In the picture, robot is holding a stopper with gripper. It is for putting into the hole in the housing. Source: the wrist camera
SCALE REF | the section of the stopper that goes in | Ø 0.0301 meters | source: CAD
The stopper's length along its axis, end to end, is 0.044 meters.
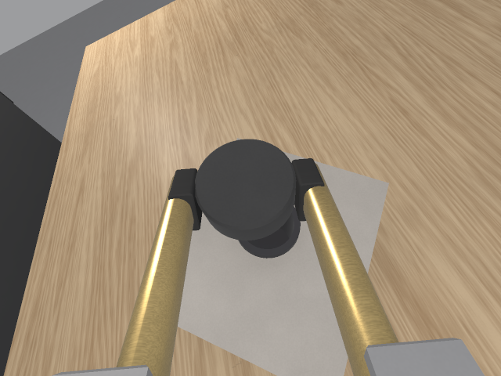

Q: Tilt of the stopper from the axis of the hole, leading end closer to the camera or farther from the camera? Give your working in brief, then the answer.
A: Leading end at (254, 217)
30 mm back along its center line: (248, 194)
If it were straight, that would be at (250, 191)
The difference has a component of 1.9 px closer to the camera
At about 1.97 px/mm, that's 1.9 / 1.97 = 1.0 mm
Its back end leans asin(1.0 / 30) = 2° that way, so its leading end points farther from the camera
So: Farther
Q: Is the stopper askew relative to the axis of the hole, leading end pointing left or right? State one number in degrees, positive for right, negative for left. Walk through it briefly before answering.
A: Leading end at (254, 217)
30 mm back along its center line: (248, 194)
If it were straight, that would be at (250, 191)
The difference has a component of 2.8 px left
At about 2.22 px/mm, that's 2.8 / 2.22 = 1.3 mm
Its back end leans asin(1.3 / 30) = 2° that way, so its leading end points right
So: 2
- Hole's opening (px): (267, 222)
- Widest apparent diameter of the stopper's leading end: 43 px
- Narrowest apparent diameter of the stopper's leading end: 40 px
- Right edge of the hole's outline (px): (293, 220)
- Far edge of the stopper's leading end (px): (252, 198)
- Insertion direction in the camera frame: [0.07, 0.48, 0.87]
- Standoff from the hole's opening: 12.4 mm
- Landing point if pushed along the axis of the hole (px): (255, 226)
